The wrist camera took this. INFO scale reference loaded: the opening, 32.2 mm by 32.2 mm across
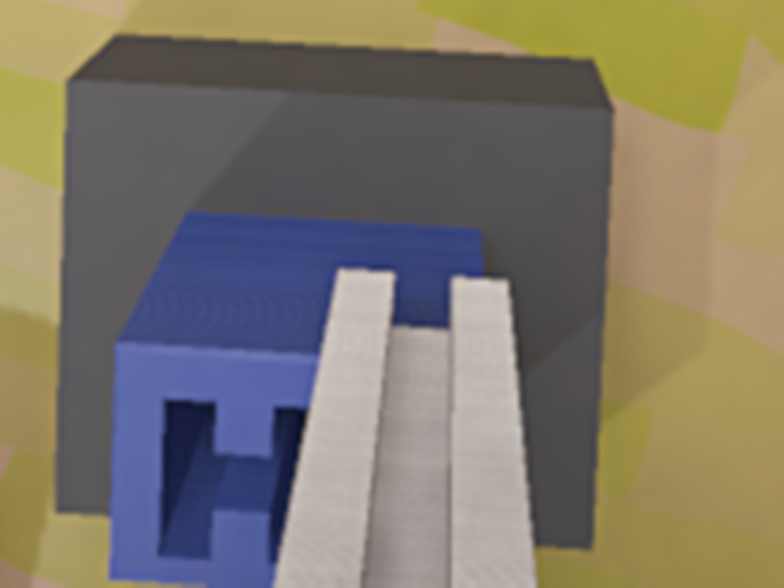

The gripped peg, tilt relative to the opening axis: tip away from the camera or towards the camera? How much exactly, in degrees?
0 degrees
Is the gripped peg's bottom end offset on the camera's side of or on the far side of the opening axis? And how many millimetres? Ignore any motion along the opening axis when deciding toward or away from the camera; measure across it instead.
camera's side, 33.0 mm
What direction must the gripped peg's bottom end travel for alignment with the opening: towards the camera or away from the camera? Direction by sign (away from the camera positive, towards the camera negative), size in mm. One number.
33.0
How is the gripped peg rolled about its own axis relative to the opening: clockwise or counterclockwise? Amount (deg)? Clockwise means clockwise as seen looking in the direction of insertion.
clockwise, 1 degree
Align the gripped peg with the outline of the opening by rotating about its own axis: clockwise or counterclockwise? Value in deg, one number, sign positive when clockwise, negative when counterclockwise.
-1
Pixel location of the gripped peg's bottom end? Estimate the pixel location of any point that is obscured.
(418, 357)
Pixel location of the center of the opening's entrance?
(241, 483)
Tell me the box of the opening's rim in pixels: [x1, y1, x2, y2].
[158, 399, 326, 567]
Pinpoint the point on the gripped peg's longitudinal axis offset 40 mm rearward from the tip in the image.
(408, 535)
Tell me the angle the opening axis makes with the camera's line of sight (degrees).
41 degrees
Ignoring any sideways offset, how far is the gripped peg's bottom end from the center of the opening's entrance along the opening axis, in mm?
2.2 mm
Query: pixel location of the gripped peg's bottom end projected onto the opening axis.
(239, 492)
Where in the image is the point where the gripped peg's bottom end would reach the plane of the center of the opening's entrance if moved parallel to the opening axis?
(419, 350)
